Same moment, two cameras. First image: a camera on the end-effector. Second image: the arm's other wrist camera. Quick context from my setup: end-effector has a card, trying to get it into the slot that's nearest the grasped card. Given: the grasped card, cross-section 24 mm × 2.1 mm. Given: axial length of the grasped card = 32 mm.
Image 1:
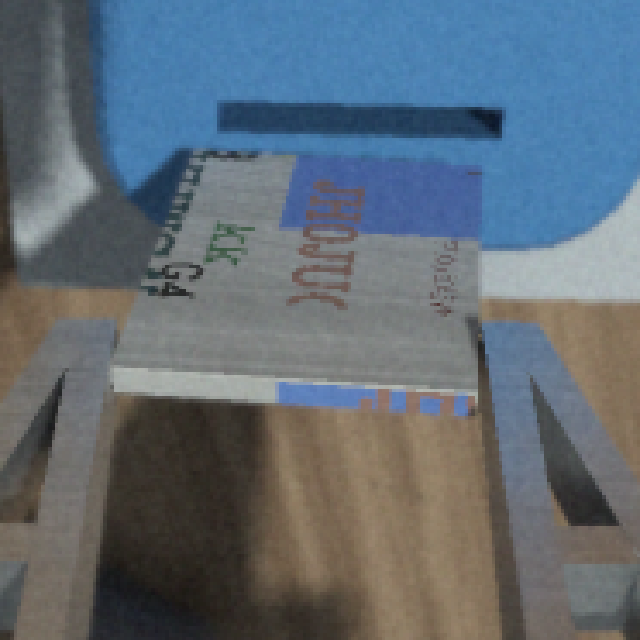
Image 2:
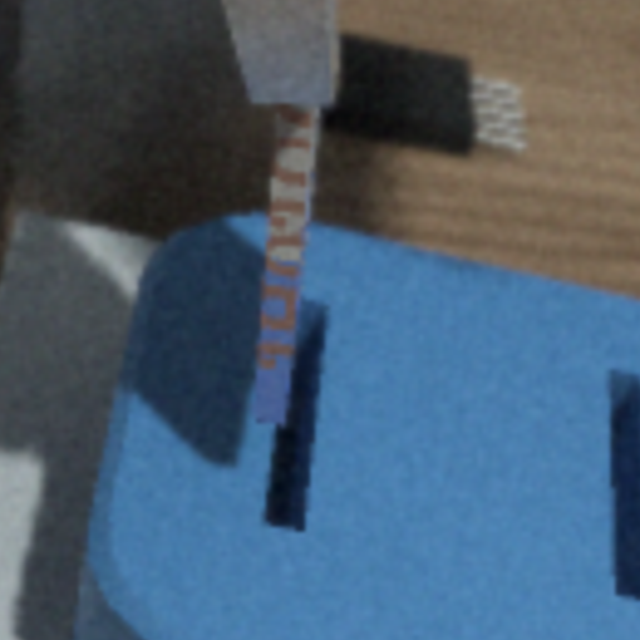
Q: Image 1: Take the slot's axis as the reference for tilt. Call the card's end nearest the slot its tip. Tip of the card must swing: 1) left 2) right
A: 1
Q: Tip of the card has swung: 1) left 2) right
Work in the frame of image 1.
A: 2
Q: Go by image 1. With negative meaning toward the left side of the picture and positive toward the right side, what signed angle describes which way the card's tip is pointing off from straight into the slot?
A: +5°
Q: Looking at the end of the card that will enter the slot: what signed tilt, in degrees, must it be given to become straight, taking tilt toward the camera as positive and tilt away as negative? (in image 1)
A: -6°
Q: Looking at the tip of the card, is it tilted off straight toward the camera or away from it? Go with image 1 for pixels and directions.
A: Toward
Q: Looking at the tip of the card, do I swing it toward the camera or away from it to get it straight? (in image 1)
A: Away
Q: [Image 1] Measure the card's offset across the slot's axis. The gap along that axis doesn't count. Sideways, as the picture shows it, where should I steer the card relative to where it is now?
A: Further right
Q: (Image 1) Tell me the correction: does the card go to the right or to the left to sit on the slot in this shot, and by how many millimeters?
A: To the right, 2.0 millimeters
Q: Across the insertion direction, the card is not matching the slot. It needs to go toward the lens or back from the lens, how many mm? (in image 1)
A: Toward the lens, 2.2 mm.
